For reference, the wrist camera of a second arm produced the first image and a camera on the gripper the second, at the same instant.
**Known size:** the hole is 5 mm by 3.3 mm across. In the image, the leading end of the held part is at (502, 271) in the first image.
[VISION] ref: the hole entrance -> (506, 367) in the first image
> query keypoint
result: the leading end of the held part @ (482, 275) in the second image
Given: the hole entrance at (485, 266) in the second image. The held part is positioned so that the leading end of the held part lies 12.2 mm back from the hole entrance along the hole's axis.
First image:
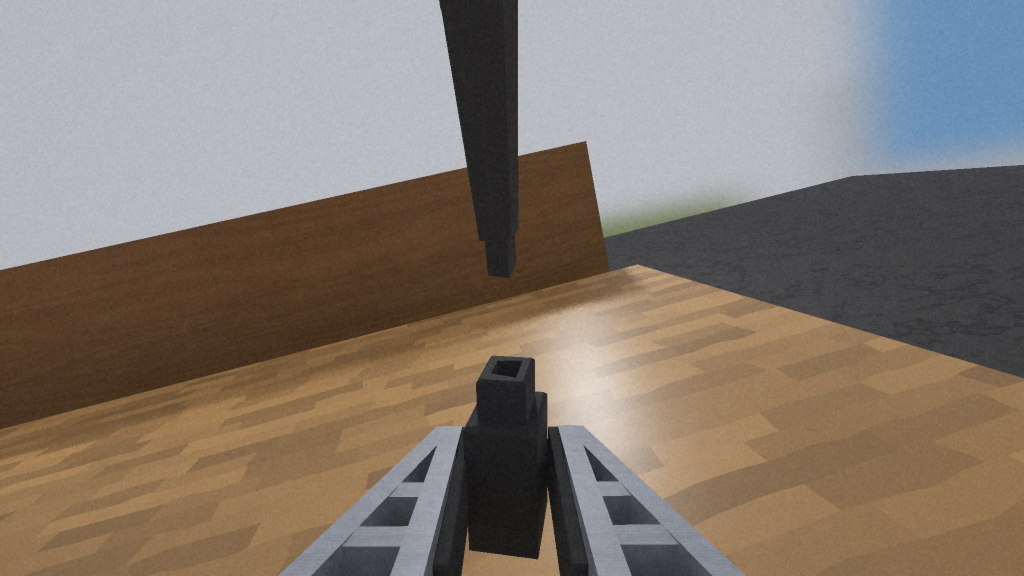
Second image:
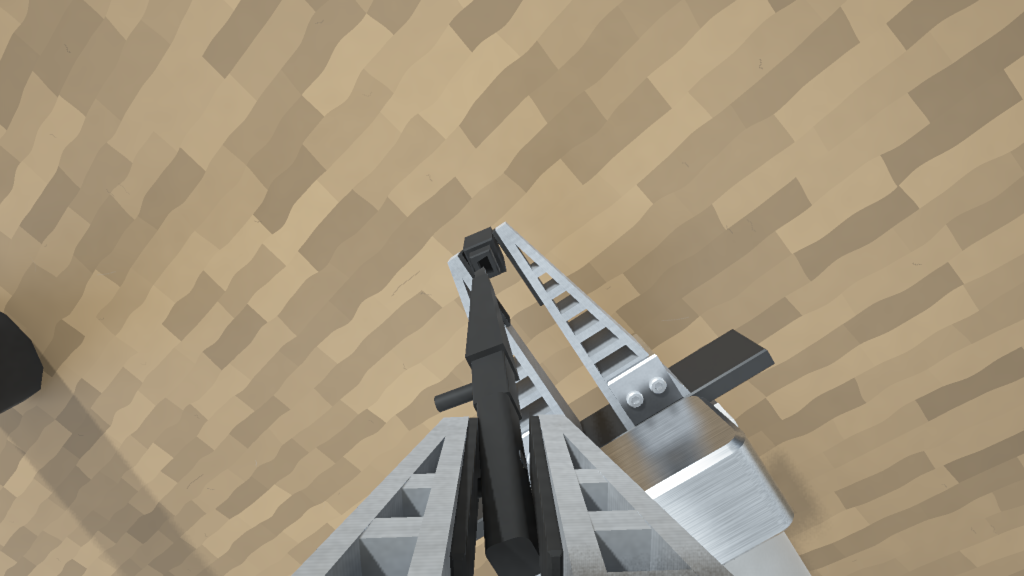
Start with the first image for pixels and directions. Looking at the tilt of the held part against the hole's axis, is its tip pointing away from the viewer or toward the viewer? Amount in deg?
8° away

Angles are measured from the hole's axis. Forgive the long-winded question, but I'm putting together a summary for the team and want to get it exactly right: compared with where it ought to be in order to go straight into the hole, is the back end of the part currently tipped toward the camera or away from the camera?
Toward

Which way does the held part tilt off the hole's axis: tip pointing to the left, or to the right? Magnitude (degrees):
3° right

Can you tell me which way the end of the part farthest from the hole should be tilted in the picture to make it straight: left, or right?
Right

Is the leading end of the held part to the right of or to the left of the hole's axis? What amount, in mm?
0.2 mm left

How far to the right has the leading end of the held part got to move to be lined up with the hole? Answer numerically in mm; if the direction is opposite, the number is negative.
0.2

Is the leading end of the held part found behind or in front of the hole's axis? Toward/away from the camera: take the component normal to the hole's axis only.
behind

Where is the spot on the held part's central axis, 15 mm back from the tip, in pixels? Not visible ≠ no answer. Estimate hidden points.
(492, 142)

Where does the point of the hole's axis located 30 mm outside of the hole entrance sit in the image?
(499, 113)

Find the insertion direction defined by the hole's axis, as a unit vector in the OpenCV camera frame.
[0.02, 0.96, 0.26]

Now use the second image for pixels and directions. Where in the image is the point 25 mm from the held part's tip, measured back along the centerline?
(488, 327)

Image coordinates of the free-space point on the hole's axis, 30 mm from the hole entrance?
(486, 302)

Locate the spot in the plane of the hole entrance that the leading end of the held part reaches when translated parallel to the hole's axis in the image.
(482, 263)

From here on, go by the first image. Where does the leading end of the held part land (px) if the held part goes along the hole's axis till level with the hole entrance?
(504, 363)
